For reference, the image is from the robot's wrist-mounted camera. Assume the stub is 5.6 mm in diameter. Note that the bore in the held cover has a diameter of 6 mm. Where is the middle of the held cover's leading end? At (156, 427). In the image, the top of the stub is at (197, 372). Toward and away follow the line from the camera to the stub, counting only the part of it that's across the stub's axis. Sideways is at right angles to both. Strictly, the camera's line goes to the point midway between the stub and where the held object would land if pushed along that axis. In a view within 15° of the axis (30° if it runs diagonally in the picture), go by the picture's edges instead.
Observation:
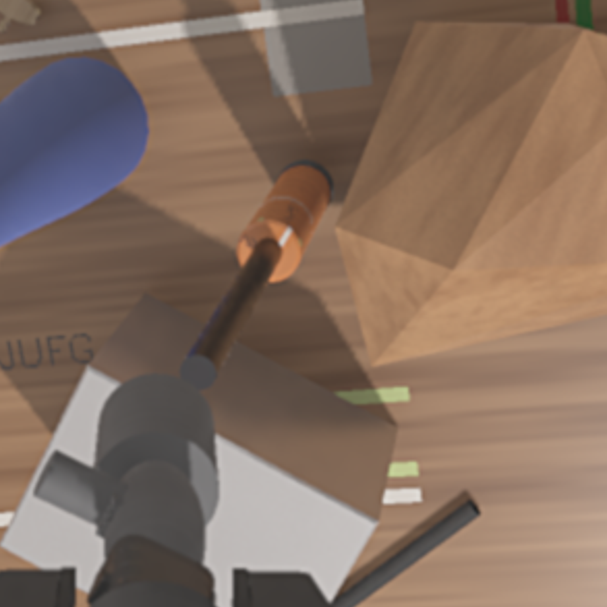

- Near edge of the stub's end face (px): (206, 357)
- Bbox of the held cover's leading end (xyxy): [98, 372, 214, 480]
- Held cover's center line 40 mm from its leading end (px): (154, 566)
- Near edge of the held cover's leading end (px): (183, 378)
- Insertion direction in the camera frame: [0.19, -0.30, 0.93]
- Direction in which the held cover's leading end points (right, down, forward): [-0.03, -0.31, 0.95]
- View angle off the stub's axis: 23 deg
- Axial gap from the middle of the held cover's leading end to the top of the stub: 30 mm
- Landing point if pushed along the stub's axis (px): (200, 353)
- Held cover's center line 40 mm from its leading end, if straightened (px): (74, 563)
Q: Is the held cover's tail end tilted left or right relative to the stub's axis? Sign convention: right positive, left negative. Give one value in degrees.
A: 11
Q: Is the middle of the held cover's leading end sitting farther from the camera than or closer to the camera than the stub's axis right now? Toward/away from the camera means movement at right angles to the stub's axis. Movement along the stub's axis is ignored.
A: Closer
